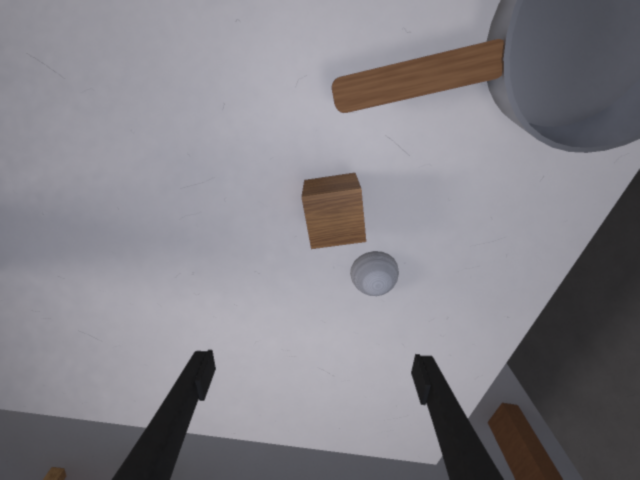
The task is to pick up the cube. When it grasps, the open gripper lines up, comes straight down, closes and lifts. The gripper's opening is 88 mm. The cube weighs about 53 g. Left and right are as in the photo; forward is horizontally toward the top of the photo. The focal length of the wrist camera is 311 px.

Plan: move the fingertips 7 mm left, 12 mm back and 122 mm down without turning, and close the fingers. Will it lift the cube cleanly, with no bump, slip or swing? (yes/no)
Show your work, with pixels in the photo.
Open fingertips: [254, 249] and [363, 252]
Their height above the table: 42 mm
Way in: clear.
The fingers overlap it by 3 mm from their tips.
They only catch its edge, so the first finger pushes it aside.
Answer: no

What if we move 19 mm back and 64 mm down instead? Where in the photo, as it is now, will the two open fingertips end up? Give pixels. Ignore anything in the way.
[248, 301] and [383, 304]

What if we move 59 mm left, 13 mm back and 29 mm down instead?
[126, 333] and [288, 337]

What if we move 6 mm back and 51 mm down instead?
[242, 298] and [389, 301]

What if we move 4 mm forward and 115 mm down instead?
[259, 236] and [374, 238]

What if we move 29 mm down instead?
[231, 315] and [398, 319]

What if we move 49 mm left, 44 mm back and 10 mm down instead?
[141, 402] and [305, 405]

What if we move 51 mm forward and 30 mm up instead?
[154, 315] and [464, 322]

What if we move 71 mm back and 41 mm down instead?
[249, 386] and [382, 389]
